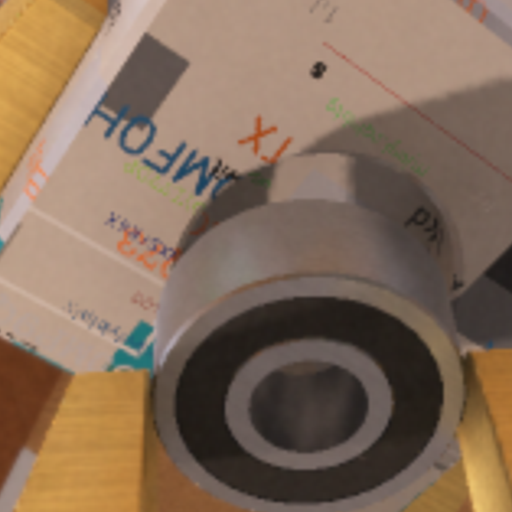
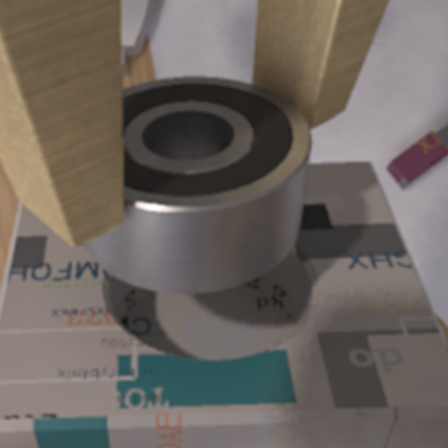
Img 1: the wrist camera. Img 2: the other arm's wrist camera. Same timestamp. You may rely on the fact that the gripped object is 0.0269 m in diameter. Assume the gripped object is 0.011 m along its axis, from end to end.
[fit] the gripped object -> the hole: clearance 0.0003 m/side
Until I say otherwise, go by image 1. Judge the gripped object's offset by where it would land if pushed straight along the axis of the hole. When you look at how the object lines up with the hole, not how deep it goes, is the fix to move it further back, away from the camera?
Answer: Yes

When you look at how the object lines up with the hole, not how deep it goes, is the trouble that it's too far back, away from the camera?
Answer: No

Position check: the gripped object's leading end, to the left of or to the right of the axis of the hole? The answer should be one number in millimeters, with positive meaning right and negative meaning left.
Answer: -2

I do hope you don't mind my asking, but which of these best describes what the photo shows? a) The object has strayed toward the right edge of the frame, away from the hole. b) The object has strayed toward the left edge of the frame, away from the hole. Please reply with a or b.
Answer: b

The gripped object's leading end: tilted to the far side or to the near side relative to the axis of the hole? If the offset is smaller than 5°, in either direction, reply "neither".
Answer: neither

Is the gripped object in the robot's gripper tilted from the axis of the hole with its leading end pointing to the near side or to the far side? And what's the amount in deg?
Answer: 0°

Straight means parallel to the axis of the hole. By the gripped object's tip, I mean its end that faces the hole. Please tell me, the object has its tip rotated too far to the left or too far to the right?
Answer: Too far to the right.

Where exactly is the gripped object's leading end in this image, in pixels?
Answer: [302, 330]

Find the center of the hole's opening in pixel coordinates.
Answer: [316, 286]

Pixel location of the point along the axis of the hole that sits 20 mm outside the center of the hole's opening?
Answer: [335, 415]

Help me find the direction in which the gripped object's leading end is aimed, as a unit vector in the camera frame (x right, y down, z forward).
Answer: [0.00, -0.71, 0.70]

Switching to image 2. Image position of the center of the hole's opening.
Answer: [209, 281]

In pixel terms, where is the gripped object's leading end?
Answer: [188, 218]

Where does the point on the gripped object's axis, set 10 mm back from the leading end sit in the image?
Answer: [188, 143]

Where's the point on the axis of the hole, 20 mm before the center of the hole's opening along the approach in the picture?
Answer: [215, 141]

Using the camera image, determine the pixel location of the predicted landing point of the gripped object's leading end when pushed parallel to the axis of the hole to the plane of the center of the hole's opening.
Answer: [188, 280]

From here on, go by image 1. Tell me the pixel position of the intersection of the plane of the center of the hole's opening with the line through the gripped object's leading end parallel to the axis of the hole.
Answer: [294, 270]
